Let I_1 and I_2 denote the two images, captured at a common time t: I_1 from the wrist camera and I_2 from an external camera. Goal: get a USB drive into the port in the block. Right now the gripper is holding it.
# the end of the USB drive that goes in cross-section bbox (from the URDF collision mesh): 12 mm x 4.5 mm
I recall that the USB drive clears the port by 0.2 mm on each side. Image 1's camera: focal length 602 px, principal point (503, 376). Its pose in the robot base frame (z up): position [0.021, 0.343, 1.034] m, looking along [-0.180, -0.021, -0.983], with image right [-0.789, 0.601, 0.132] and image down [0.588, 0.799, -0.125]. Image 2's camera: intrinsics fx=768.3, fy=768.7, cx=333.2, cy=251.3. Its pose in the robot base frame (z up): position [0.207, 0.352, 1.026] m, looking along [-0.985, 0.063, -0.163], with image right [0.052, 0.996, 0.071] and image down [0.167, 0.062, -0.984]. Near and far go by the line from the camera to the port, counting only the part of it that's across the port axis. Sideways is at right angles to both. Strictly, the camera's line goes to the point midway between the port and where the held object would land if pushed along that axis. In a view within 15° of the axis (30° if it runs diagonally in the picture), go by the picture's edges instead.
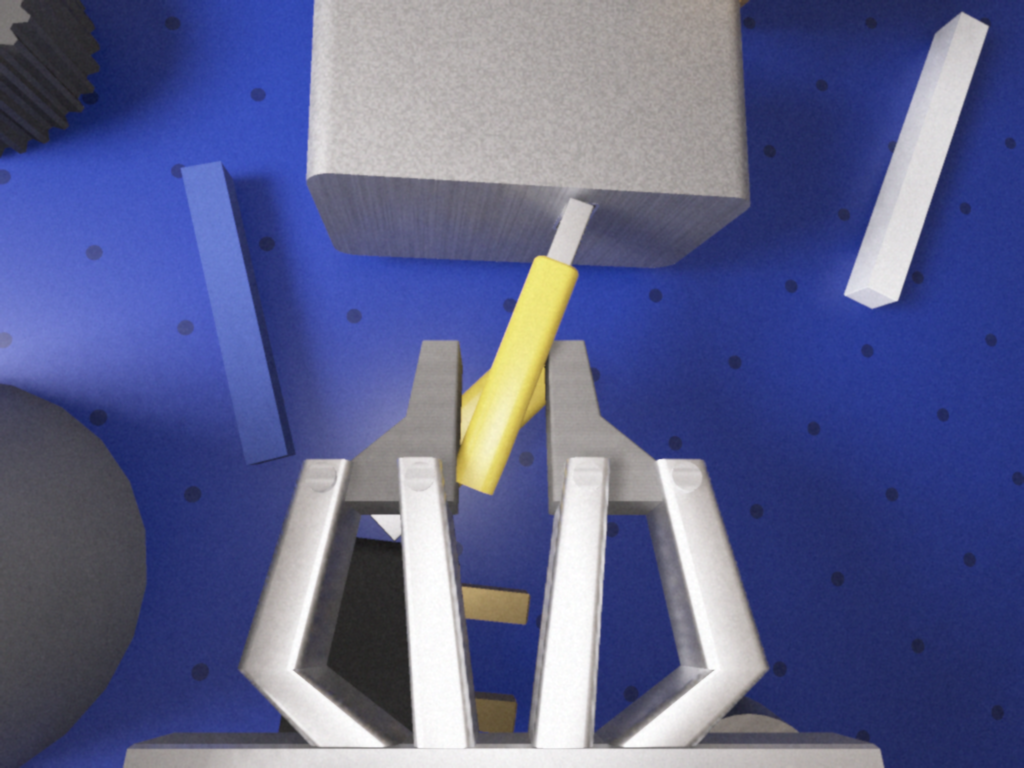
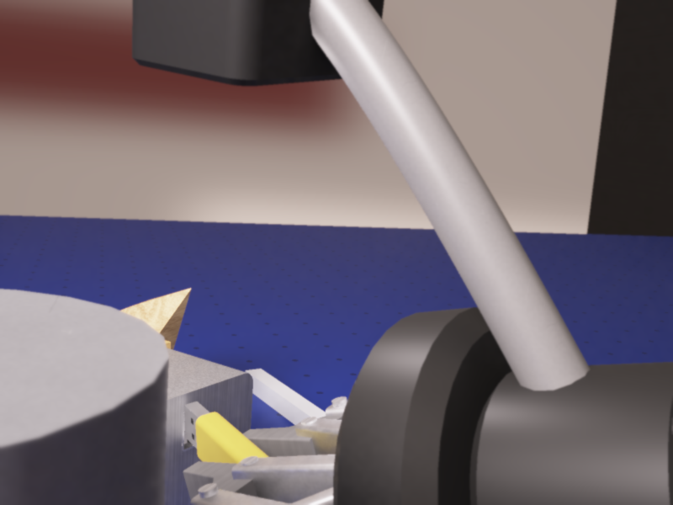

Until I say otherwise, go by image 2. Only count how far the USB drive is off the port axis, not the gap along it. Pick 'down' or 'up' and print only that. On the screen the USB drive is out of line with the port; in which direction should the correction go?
down

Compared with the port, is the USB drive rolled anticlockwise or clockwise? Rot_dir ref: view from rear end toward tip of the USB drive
anticlockwise

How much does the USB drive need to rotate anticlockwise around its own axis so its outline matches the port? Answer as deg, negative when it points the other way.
-8

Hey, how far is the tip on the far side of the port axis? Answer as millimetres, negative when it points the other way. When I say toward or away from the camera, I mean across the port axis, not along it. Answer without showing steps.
-2.0

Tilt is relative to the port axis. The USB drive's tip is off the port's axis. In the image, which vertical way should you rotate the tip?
Down

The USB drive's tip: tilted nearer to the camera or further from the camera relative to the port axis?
further

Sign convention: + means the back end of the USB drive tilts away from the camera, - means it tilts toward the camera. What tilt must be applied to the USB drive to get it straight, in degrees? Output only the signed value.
+18
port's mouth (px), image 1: (574, 217)
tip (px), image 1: (578, 214)
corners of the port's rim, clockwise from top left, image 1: (570, 203), (596, 204), (579, 229), (555, 228)
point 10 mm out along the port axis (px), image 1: (575, 268)
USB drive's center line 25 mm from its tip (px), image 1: (529, 338)
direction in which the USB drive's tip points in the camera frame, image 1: [0.36, -0.92, 0.13]
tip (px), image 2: (191, 419)
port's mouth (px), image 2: (189, 429)
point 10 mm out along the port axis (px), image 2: (212, 438)
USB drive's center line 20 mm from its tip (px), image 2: (219, 445)
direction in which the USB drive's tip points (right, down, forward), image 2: [-0.56, -0.21, 0.80]
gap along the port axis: 0.9 mm
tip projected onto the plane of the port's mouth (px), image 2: (189, 419)
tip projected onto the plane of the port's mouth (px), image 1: (578, 209)

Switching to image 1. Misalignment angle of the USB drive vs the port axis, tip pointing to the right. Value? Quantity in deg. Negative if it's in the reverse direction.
21

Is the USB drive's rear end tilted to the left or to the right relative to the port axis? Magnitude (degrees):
21 deg left

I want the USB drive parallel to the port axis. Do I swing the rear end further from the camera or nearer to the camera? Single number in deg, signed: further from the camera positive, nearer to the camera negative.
3
